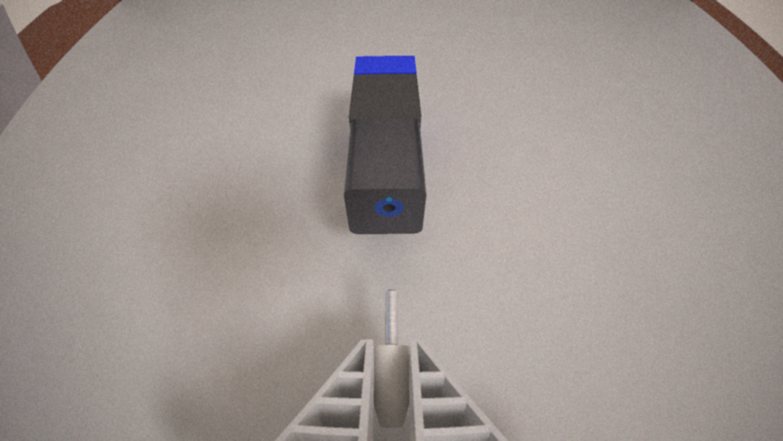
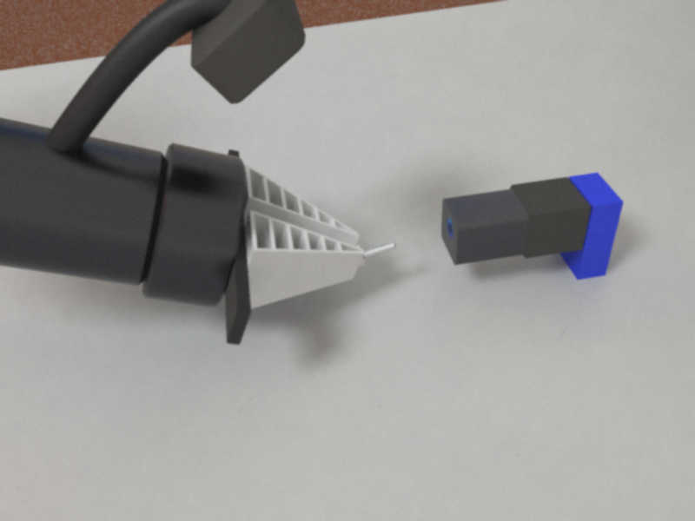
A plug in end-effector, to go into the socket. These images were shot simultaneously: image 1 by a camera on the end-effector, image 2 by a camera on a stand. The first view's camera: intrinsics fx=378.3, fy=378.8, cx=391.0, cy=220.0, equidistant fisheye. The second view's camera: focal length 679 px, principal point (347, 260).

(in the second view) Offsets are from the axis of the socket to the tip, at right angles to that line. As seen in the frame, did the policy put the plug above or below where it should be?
Below

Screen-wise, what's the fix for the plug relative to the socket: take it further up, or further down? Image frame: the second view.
Take it further up on the screen.

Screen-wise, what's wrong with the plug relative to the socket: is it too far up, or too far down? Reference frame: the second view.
It's too far down on the screen.

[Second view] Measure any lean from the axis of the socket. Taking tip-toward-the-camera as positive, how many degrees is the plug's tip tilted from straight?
8 degrees

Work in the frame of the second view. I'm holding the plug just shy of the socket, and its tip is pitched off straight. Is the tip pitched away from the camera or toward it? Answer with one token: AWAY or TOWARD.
TOWARD

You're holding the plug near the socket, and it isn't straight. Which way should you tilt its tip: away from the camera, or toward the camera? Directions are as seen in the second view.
away

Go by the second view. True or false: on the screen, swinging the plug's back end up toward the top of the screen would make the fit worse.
False

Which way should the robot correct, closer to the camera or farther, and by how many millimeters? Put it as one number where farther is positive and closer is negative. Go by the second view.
-2.7 mm

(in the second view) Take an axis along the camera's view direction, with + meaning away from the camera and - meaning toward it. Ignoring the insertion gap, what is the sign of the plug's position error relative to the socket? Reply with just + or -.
+

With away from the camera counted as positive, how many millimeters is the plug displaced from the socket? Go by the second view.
2.7 mm
